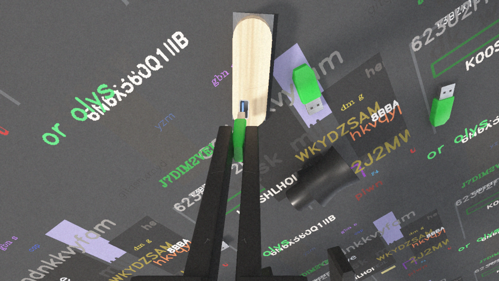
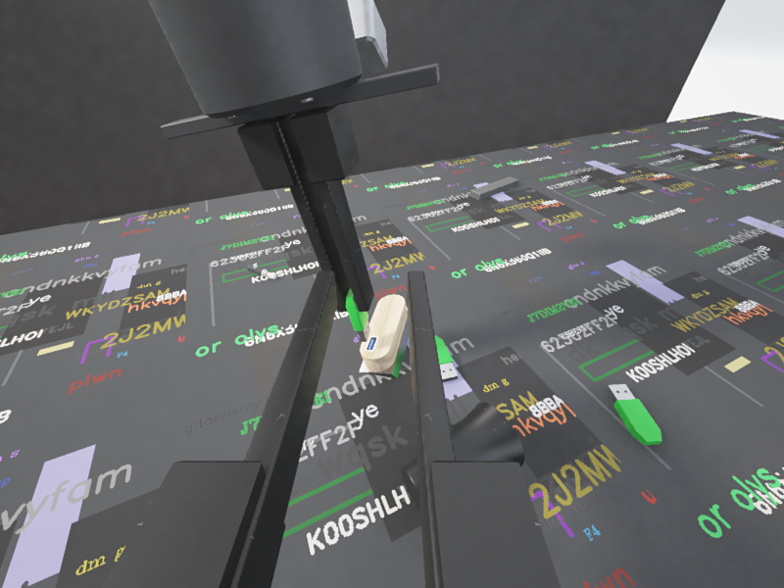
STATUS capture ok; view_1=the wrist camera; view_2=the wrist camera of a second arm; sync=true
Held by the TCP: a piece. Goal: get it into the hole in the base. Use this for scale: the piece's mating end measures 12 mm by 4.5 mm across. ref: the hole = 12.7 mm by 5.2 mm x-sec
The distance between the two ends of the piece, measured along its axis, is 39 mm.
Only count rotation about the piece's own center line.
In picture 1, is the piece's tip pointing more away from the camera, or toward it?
away

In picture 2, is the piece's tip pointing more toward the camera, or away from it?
away

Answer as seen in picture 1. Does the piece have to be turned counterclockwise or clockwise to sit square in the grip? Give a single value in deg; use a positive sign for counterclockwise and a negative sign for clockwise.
0
